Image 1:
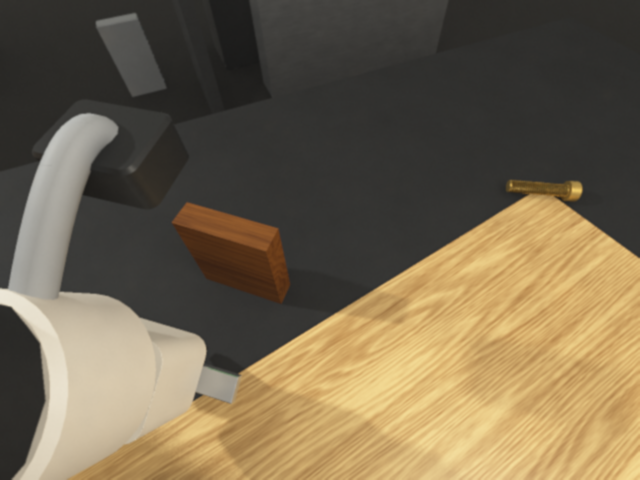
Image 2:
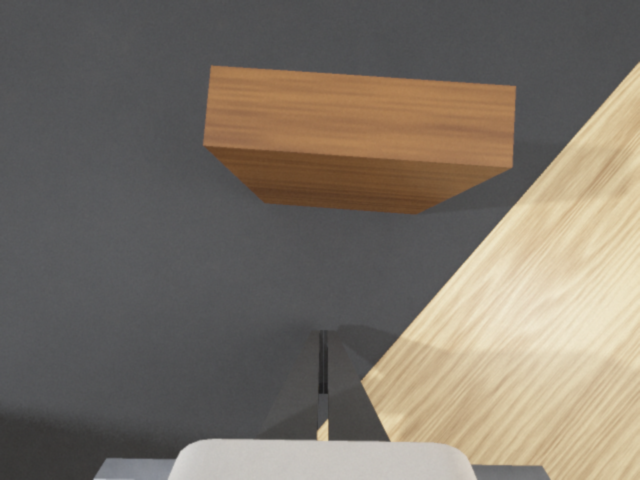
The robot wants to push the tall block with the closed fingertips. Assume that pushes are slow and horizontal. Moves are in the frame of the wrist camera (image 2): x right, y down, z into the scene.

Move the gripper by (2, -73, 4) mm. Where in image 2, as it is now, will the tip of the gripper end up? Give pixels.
(328, 162)

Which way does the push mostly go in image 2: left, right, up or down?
up

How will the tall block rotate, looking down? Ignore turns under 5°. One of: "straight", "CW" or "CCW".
CW
